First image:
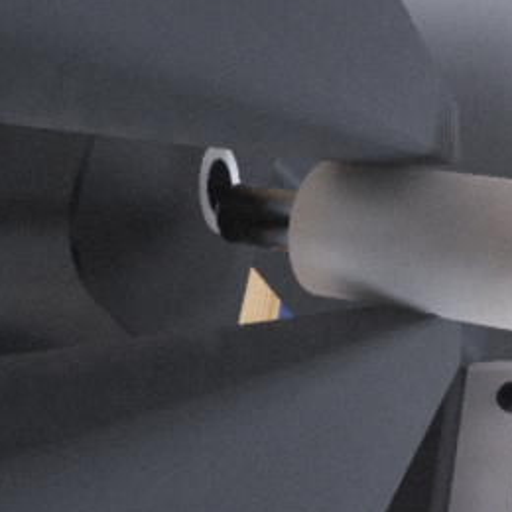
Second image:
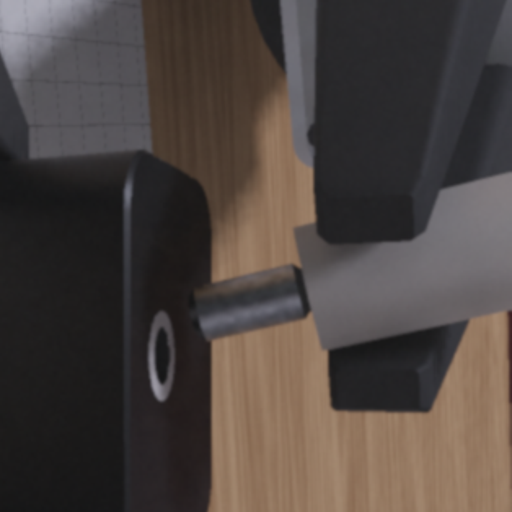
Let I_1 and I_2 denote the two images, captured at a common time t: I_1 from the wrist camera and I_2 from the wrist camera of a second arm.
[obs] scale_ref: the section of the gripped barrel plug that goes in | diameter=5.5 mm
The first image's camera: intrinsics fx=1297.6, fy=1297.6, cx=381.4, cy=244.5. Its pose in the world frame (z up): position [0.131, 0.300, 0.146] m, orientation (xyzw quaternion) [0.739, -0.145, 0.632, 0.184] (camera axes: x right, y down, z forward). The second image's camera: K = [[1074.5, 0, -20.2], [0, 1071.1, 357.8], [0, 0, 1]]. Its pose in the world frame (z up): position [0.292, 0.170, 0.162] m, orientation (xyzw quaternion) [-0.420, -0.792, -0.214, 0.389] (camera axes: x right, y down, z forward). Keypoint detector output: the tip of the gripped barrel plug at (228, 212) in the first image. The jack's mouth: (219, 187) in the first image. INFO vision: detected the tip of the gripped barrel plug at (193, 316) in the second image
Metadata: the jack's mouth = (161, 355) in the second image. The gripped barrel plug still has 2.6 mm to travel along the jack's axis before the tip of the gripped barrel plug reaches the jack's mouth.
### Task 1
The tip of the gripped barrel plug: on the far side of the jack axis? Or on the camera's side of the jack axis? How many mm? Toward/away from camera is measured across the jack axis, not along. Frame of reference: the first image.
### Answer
4 mm to the camera's side

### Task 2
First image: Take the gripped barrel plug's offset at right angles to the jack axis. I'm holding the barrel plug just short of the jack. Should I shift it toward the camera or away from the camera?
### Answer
I should shift it away from the camera.

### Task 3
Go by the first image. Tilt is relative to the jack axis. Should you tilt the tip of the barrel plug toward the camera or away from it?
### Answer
toward

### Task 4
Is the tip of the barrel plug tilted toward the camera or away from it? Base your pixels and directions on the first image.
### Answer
away

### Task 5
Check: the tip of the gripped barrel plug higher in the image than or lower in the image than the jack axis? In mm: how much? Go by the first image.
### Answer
2 mm lower

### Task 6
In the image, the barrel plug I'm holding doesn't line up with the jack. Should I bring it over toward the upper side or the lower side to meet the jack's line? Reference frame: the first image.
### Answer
upper

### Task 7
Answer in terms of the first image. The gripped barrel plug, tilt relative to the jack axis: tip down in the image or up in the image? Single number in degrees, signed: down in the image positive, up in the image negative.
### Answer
-7
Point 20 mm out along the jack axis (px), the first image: (420, 183)
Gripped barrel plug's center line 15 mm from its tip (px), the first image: (366, 232)
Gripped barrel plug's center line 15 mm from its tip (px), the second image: (351, 278)
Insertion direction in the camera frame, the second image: [-0.90, 0.00, 0.43]
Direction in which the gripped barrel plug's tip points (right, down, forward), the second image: [-0.92, 0.22, 0.32]
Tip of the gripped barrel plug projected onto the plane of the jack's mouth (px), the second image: (167, 316)
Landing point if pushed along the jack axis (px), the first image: (202, 212)
